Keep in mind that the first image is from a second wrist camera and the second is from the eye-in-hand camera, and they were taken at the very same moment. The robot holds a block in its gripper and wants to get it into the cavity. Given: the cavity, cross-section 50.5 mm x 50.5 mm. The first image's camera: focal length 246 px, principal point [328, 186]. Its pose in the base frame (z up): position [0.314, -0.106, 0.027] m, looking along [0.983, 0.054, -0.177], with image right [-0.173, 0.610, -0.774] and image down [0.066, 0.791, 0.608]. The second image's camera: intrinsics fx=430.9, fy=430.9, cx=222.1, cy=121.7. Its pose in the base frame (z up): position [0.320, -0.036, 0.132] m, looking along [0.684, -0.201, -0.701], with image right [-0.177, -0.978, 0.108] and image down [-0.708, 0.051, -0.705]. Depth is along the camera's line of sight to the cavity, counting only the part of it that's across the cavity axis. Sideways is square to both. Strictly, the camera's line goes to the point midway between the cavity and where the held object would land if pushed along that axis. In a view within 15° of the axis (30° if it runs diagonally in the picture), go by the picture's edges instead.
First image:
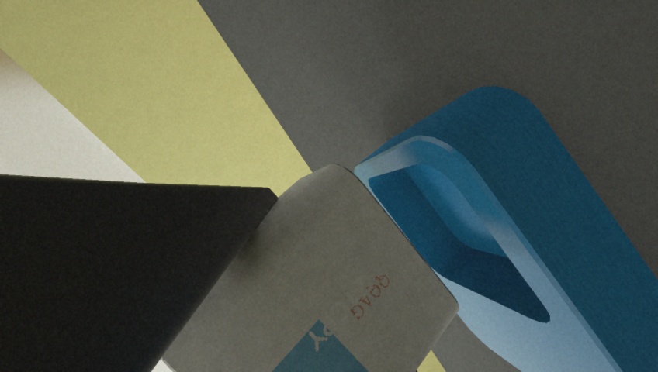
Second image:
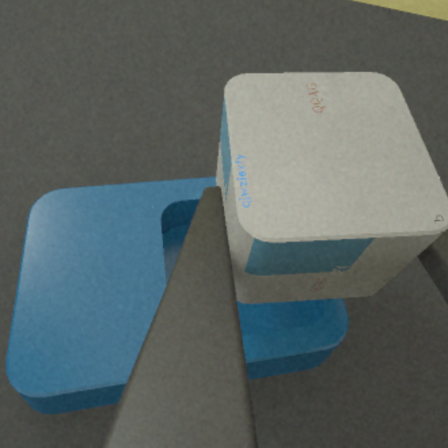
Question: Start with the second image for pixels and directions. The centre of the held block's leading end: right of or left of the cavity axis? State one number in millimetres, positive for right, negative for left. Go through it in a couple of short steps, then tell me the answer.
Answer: Leading end at [293, 223], cavity at [238, 257]
Gap along the axis ≈ 17.7 mm
Pushed straight in, it lands at [282, 250]
Its miss has a component of 38.9 px right
Scale that way ≈ 2.93 px/mm
Offset = 38.9 / 2.93 = 13.3 mm
Final answer: 13.3
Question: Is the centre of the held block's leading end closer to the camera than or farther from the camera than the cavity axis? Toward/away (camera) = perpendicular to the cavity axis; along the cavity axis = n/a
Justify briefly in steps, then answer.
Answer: The second image: leading end at [293, 223], cavity at [238, 257]
The first image: leading end at [363, 231], cavity at [434, 234]
Let g be the gap along the axis, d the offset away from the second image's camera, and s the offset to the right in the second image
s ≈ 13.3 mm
In the second image it looks 15.1 mm out along the axis: 0.48 g + 0.87 d - 0.08 s = 15.1
In the first image it looks 14.2 mm out along the axis: 0.94 g + 0.19 d - 0.3 s = 14.2
Solving: g = 17.6 mm, d = 8.9 mm
Final answer: Farther
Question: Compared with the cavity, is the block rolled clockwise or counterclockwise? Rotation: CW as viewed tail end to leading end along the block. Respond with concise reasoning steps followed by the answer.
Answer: Across its leading end, its midline runs from [221, 226] to [363, 220]
Matched to the cavity, that would run from [222, 233] to [361, 214]
So it's rolled about 5° clockwise
Final answer: Clockwise
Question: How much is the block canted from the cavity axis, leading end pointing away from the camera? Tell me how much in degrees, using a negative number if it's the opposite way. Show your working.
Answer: If it were straight, the block would be seen about 35° from end-on
It's seen about 28° from end-on
Its tail end leans 35 - 28 = 7° closer to the camera, so its leading end points farther from the camera
Final answer: 7
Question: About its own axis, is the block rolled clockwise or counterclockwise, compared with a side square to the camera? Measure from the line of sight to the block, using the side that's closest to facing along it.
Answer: Counterclockwise
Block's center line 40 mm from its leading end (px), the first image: [261, 337]
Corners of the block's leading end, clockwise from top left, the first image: [298, 180], [344, 159], [468, 314], [372, 266]
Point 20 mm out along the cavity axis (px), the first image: [389, 276]
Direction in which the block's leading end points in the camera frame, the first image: [0.71, -0.65, 0.28]
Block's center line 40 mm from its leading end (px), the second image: [324, 154]
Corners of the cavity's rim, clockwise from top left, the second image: [159, 202], [287, 191], [332, 322], [172, 347]
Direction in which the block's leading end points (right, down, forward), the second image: [-0.06, 0.62, 0.79]
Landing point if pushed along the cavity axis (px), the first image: [404, 195]
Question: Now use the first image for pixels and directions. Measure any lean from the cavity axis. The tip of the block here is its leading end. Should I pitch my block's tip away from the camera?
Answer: No.
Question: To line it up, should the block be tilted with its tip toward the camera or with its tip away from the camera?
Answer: Tilt it 5° with its tip toward the camera.
